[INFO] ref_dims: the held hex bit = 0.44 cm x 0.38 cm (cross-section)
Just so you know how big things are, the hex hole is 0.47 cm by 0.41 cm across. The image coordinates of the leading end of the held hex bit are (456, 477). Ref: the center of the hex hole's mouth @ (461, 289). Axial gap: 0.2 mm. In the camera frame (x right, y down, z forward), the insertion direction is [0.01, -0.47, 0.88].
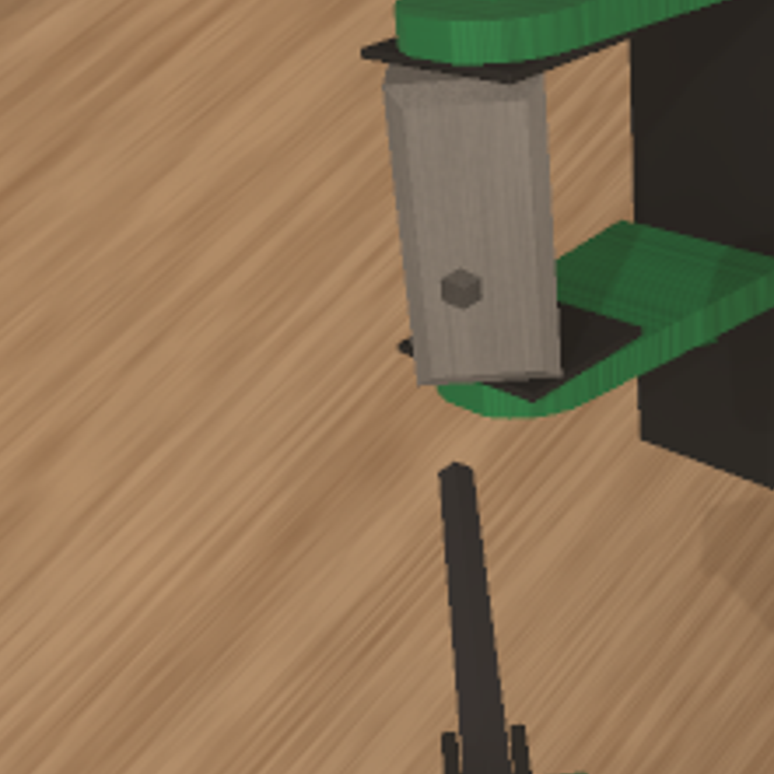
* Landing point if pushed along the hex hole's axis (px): (456, 475)
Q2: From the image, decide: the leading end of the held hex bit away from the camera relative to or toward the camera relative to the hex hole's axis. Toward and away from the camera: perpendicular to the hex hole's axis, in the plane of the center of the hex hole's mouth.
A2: Away
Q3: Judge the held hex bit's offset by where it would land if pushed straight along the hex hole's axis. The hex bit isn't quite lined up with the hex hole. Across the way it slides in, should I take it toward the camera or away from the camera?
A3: toward
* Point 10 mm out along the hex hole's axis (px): (458, 333)
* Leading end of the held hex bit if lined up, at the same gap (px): (461, 290)
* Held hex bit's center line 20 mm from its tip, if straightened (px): (450, 592)
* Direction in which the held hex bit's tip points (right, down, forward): [-0.07, -0.46, 0.89]
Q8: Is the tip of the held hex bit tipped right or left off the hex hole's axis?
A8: Left
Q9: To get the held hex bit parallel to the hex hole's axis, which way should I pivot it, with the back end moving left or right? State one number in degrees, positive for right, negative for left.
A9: -5
